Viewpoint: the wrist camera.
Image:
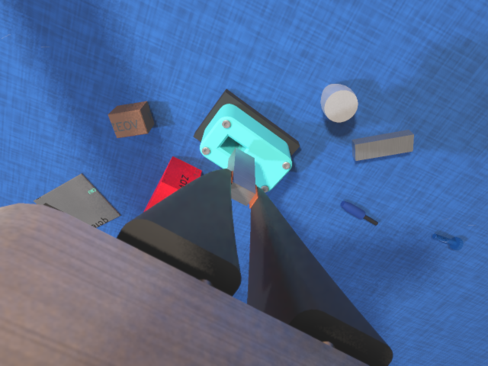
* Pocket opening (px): (233, 148)
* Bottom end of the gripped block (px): (241, 158)
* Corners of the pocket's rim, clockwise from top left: (228, 137), (246, 149), (237, 160), (219, 148)
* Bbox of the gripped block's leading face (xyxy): [228, 147, 254, 168]
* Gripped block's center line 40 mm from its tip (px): (240, 190)
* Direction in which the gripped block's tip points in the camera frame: [0.01, -0.51, 0.86]
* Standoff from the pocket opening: 13.8 mm
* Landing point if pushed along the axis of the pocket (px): (241, 149)
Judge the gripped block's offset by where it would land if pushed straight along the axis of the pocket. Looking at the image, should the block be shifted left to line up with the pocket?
Yes
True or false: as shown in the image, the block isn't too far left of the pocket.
True
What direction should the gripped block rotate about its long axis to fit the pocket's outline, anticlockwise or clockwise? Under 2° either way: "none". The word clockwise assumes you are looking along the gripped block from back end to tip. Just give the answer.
Clockwise
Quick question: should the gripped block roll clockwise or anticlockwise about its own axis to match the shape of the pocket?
Clockwise
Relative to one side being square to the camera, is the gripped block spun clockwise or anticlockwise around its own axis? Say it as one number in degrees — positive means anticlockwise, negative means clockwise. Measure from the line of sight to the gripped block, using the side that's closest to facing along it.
-29
